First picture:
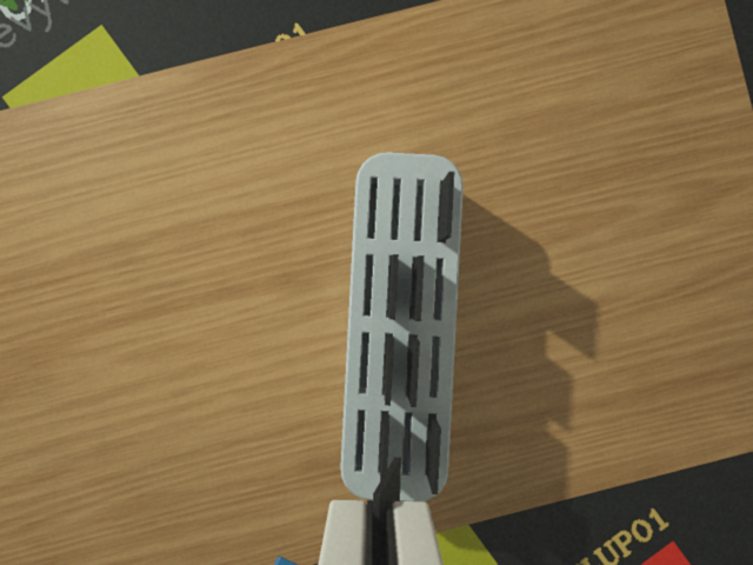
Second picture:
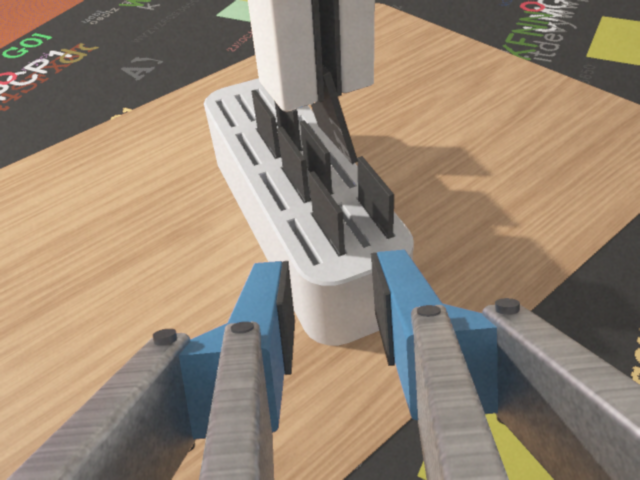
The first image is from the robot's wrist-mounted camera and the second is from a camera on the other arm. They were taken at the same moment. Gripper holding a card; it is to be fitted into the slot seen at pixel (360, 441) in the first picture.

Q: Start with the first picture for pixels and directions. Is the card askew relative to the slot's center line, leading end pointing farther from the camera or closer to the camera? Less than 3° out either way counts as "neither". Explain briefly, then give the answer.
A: Leading end at (397, 494)
30 mm back along its center line: (377, 537)
If it were straight, that would be at (402, 541)
The difference has a component of 3.5 px closer to the camera
At about 3.8 px/mm, that's 3.5 / 3.8 = 0.9 mm
Its back end leans asin(0.9 / 30) = 2° that way, so its leading end points farther from the camera
Final answer: neither

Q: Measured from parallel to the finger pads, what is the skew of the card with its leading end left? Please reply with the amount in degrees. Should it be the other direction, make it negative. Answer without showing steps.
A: -13

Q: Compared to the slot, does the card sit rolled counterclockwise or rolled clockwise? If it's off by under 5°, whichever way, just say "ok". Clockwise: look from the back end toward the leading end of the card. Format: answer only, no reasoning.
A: ok

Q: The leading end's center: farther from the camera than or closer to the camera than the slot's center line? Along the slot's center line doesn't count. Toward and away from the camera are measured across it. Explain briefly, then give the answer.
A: The first picture: leading end at (397, 494), slot at (360, 441)
The second picture: leading end at (337, 143), slot at (304, 240)
Let g be the gap along the axis, d the offset away from the first picture's camera, and s the offset to the right in the first picture
s ≈ 12.7 mm
In the first picture it looks 15.5 mm out along the axis: 0.3 g + 0.95 d - 0.1 s = 15.5
In the second picture it looks 28.8 mm out along the axis: 0.71 g - 0.65 d + 0.27 s = 28.8
Solving: g = 40.3 mm, d = 4.9 mm
Final answer: farther

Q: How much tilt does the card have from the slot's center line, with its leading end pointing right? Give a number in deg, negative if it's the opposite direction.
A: 13
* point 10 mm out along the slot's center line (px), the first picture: (359, 449)
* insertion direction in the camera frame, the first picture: [-0.01, 0.00, 1.00]
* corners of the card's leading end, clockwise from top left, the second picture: (318, 126), (323, 123), (358, 161), (352, 165)
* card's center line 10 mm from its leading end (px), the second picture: (329, 118)
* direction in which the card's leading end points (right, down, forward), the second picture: [0.27, 0.63, 0.73]
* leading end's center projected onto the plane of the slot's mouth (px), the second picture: (342, 236)
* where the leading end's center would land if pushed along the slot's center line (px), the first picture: (392, 453)

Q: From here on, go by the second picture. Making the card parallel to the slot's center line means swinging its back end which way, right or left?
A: right

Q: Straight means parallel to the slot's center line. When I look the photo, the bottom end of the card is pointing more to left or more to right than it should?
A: right
